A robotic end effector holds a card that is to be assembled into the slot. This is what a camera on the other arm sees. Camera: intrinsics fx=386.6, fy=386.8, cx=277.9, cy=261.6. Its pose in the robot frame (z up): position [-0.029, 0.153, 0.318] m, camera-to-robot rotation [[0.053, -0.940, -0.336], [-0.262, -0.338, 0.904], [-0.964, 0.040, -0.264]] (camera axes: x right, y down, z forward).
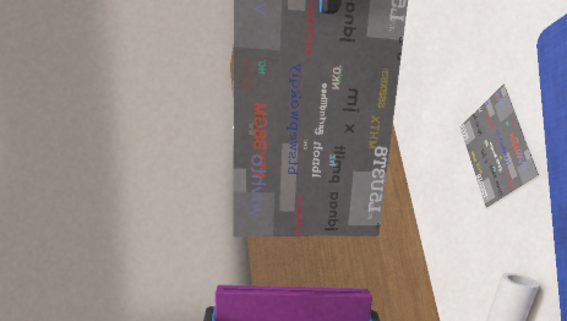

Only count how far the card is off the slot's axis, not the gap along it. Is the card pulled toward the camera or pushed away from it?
pulled
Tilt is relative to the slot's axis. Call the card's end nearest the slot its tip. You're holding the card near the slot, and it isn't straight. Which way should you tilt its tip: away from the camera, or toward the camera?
away
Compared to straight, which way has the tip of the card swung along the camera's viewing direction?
Toward the camera
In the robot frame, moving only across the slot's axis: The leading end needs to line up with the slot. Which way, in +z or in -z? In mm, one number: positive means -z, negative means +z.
-2.1
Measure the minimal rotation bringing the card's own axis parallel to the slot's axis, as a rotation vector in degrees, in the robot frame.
[0, 0, -2]
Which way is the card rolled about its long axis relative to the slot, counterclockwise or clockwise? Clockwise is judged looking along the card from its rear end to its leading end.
counterclockwise
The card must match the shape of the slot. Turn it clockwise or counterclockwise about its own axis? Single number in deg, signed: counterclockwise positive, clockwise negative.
-9
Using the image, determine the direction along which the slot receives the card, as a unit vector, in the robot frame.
[-1.00, 0.00, -0.01]
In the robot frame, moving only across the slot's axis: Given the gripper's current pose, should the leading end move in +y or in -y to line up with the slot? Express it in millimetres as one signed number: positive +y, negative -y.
6.5
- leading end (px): [308, 235]
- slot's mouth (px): [293, 290]
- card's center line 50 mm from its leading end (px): [318, 83]
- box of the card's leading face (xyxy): [237, 235, 375, 236]
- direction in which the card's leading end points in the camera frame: [-0.04, 0.95, 0.31]
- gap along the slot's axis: 24.0 mm
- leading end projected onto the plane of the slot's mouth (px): [304, 296]
